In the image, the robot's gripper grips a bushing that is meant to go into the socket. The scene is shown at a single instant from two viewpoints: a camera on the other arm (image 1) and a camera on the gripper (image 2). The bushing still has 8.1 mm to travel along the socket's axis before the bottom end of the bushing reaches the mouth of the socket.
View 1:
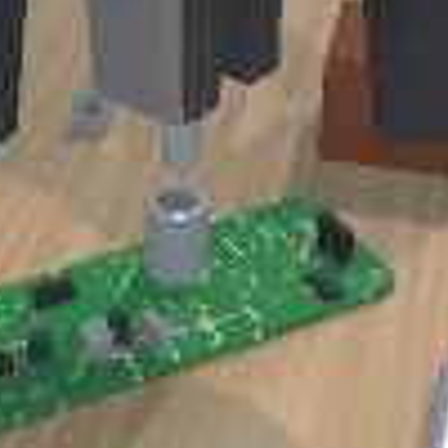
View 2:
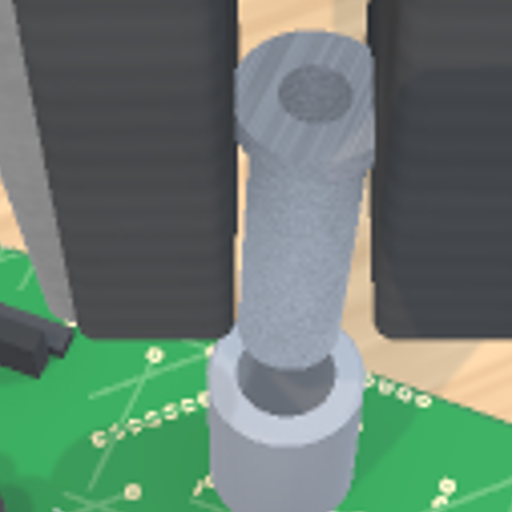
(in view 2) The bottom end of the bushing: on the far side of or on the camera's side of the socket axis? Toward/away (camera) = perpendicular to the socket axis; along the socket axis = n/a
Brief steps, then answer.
View 2: tip at (288, 324), socket at (286, 372)
View 1: tip at (180, 163), socket at (176, 200)
Let g be the gap along the axis, d the offset away from view 2's camera, and s the offset to the right in view 2
s ≈ 0.0 mm
In view 2 it looks 3.2 mm out along the axis: 0.48 g + 0.88 d = 3.2
In view 1 it looks 6.4 mm out along the axis: 0.83 g + 0.37 d + 0.41 s = 6.4
Solving: g = 8.0 mm, d = -0.8 mm
Final answer: camera's side
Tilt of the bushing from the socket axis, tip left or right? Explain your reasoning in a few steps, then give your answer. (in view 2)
Tip at (288, 324)
20 mm back along its center line: (309, 146)
If it were straight, that would be at (297, 146)
The difference has a component of 12.7 px right
At about 17.7 px/mm, that's 12.7 / 17.7 = 0.7 mm
Its top leans asin(0.7 / 20) = 2° that way, so its tip points left
Final answer: left
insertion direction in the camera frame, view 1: [-0.01, 0.80, 0.59]
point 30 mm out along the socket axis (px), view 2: (297, 114)
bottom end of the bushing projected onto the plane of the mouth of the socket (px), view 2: (286, 382)
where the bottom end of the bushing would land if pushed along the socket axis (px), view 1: (180, 201)
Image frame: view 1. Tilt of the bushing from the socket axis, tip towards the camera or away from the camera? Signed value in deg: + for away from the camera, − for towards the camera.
-2
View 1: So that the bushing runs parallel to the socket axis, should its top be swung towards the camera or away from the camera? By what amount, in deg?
2 deg towards
